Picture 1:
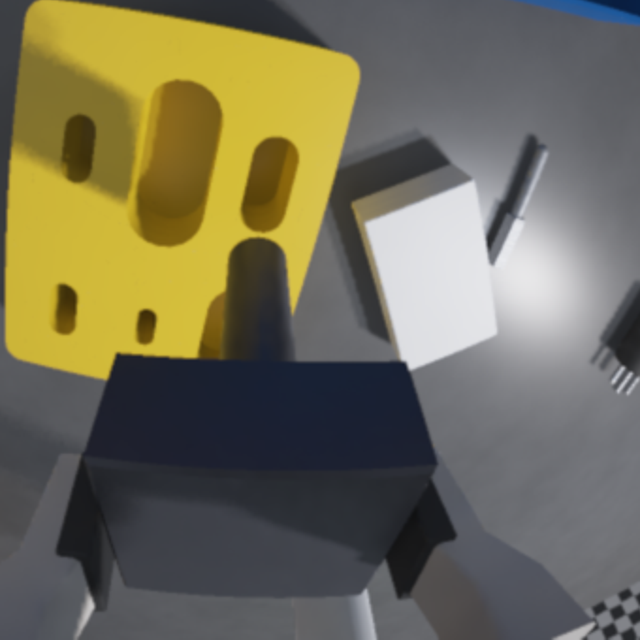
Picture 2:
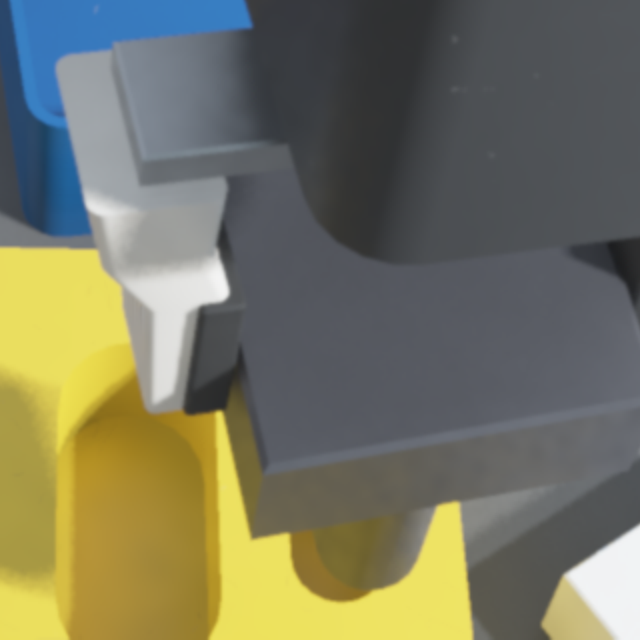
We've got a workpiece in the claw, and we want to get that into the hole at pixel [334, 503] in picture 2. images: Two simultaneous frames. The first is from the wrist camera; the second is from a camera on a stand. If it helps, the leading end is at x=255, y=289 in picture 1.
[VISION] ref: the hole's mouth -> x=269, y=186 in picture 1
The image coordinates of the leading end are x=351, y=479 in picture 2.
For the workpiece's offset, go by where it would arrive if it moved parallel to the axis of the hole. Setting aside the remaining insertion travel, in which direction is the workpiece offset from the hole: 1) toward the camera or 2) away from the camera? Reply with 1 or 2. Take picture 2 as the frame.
1

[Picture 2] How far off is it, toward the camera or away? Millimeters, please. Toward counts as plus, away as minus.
+18.9 mm

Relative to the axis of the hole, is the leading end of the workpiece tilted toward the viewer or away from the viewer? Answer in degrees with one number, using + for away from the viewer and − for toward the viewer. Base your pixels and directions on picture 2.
6

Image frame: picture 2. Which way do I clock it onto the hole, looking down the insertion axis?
Clockwise

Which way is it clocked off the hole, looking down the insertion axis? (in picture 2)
Counterclockwise

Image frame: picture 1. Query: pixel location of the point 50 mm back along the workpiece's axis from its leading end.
x=254, y=413

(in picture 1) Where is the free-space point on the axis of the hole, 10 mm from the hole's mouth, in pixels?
x=271, y=195

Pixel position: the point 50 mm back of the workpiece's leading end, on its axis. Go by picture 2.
x=385, y=356

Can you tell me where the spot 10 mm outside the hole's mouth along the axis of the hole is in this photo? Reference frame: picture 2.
x=341, y=478

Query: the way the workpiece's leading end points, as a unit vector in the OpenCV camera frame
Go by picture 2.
[-0.04, 0.56, 0.83]

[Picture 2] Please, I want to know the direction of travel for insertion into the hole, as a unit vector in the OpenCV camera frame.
[-0.07, 0.64, 0.76]

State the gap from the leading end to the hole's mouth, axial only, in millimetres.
46.8 mm

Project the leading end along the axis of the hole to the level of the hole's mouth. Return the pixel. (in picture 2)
x=319, y=597

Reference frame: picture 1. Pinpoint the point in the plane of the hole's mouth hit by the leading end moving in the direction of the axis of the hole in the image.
x=248, y=228
